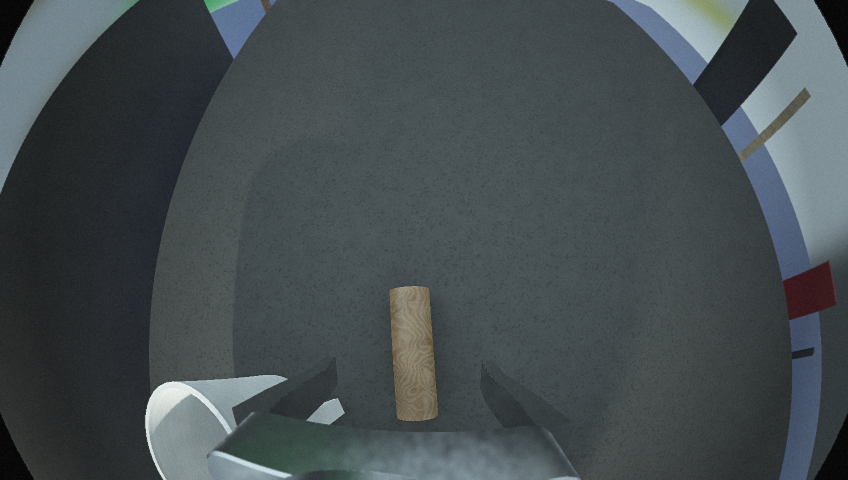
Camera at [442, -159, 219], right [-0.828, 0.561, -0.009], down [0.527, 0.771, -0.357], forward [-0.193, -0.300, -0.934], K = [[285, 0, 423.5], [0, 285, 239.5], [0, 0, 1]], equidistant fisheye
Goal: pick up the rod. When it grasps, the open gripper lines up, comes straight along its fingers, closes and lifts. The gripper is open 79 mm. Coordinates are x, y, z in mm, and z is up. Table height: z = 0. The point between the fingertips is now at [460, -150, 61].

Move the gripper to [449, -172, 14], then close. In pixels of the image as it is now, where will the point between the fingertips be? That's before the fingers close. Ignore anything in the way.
[408, 334]

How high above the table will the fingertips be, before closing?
14 mm

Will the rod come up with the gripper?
Yes

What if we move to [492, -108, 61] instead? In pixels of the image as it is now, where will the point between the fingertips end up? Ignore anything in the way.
[403, 463]

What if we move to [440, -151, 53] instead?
[438, 354]

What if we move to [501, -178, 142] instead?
[233, 382]

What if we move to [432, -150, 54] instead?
[450, 346]
